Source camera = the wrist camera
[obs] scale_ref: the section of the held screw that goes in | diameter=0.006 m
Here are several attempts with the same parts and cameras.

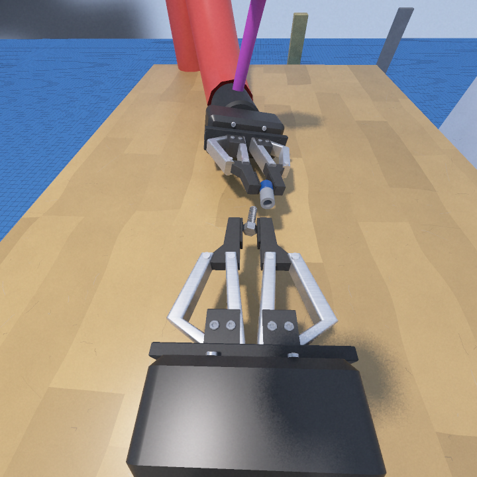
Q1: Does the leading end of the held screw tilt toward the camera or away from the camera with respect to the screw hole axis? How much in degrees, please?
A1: Toward, 3°

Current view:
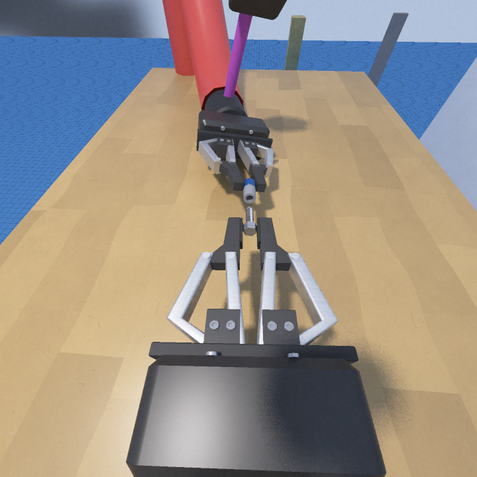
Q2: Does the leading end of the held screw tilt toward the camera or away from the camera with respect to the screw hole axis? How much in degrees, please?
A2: 0°
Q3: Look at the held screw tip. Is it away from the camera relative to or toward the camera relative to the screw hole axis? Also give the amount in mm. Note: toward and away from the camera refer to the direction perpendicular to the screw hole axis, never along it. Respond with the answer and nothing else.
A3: Toward, 12 mm

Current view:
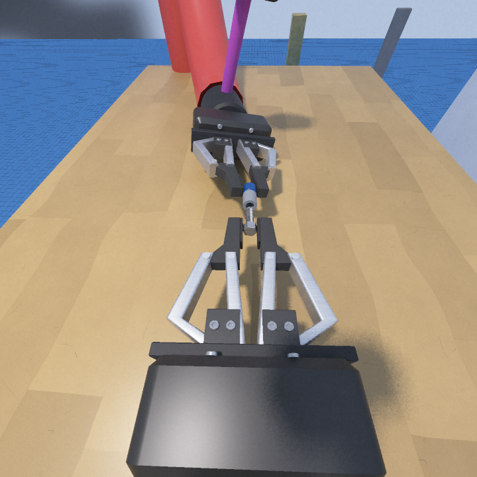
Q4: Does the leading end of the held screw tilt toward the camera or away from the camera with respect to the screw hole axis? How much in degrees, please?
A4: 0°
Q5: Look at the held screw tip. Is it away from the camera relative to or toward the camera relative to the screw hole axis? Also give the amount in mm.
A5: 0 mm
